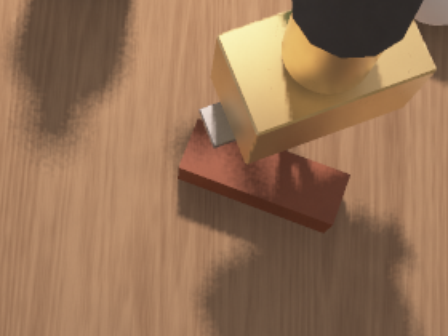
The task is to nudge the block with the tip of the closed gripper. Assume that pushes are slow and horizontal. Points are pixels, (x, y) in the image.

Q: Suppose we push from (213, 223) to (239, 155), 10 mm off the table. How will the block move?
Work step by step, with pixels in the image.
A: In the image, it goes mostly up.
The center of mass is at (261, 176).
The push's line passes left of the center of mass.
Pushing up, left of the center of mass, turns it clockwise.
Answer: It slides, and turns clockwise by about 30° (seen from above).
